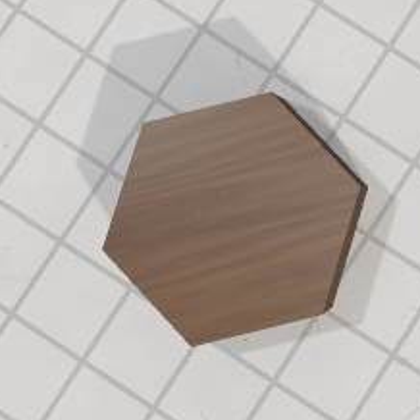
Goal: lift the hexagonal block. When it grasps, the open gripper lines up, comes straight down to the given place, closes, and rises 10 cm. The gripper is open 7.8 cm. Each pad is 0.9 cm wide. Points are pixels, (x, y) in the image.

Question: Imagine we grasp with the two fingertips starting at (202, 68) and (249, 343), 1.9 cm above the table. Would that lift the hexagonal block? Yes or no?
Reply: No
